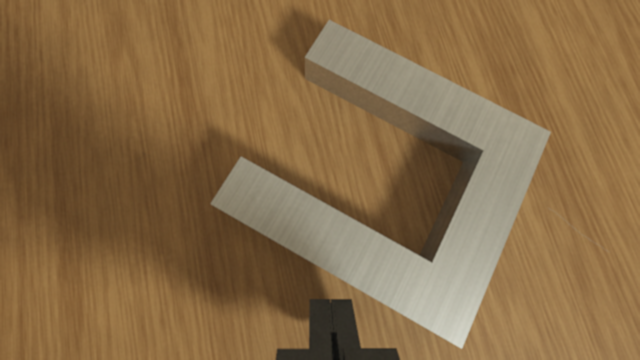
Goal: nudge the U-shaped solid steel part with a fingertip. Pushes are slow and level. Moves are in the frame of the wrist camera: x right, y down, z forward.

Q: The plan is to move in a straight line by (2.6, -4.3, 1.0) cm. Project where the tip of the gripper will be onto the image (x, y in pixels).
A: (381, 221)

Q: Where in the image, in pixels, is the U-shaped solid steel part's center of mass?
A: (400, 180)

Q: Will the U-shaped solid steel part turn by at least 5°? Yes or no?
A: No
